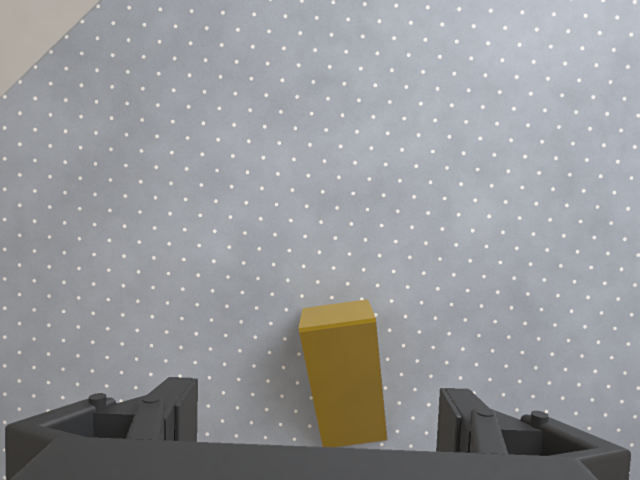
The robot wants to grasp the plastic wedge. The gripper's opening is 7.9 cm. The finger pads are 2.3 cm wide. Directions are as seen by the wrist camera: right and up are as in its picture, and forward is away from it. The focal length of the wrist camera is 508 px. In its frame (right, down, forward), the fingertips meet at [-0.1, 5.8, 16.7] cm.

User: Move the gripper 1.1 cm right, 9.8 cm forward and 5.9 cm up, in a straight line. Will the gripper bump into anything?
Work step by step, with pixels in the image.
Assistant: Path of the gripper's tip: [317, 416] to [339, 237]
Height above the table: 10.9 cm to 0.6 cm
Nothing is in the way.
Answer: No

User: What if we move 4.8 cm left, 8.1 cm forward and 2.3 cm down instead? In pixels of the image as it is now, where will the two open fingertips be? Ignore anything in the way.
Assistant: [138, 403] and [300, 409]

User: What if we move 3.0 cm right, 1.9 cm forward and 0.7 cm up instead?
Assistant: [291, 374] and [507, 383]
